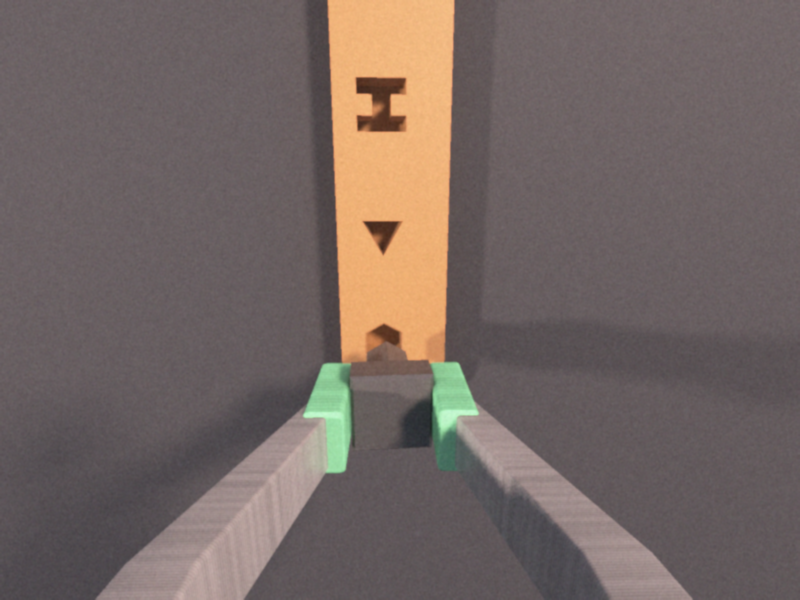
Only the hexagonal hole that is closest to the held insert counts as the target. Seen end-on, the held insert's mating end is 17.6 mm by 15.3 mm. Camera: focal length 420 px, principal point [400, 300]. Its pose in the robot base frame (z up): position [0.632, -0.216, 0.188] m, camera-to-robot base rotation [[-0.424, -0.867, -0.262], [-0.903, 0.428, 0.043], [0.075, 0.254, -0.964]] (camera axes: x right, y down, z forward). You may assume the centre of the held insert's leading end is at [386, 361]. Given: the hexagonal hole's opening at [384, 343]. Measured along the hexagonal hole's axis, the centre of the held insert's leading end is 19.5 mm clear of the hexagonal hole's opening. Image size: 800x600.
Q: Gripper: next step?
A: It's lined up and straight, so push it straight in.
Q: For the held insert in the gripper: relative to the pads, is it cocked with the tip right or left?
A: left
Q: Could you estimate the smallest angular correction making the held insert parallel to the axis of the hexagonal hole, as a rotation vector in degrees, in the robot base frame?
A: [0, 0, 0]
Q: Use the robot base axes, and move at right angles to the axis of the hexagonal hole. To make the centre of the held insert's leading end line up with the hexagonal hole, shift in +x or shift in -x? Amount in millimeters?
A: 0.0 mm
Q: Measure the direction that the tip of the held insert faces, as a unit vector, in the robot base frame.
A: [0.00, 0.00, -1.00]
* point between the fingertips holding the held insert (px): [391, 387]
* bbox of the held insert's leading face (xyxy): [369, 344, 402, 377]
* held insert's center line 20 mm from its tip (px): [388, 384]
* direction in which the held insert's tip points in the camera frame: [-0.08, -0.25, 0.96]
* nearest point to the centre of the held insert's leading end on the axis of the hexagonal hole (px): [386, 361]
